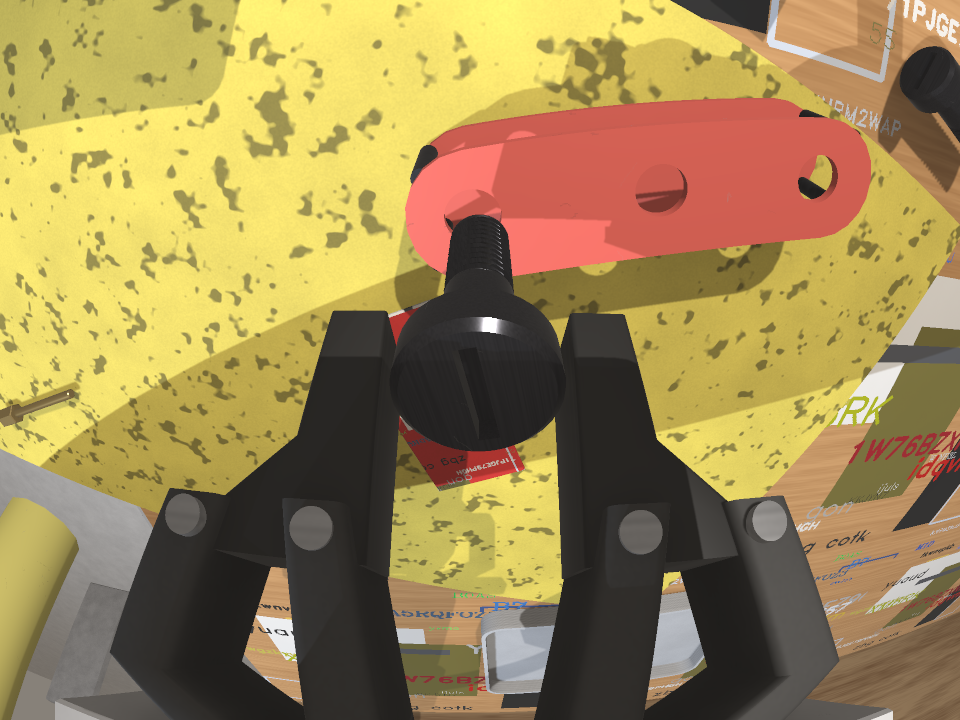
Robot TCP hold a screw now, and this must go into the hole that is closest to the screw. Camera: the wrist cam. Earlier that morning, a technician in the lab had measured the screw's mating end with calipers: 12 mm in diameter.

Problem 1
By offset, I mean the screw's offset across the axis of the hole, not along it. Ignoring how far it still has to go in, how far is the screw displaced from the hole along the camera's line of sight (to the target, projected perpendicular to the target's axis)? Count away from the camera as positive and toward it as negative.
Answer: -0.8 mm
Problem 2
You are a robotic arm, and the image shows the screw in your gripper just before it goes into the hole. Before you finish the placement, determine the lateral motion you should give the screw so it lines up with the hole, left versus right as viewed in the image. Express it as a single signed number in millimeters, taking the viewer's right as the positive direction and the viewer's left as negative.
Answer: -1.2 mm
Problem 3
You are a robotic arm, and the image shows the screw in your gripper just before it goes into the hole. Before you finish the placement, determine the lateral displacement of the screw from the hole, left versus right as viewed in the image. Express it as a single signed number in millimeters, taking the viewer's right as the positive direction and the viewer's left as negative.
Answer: +1.2 mm
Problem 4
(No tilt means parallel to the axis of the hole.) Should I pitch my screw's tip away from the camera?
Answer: Yes.
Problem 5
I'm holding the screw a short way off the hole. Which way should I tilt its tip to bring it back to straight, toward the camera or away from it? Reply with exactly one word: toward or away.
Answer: away
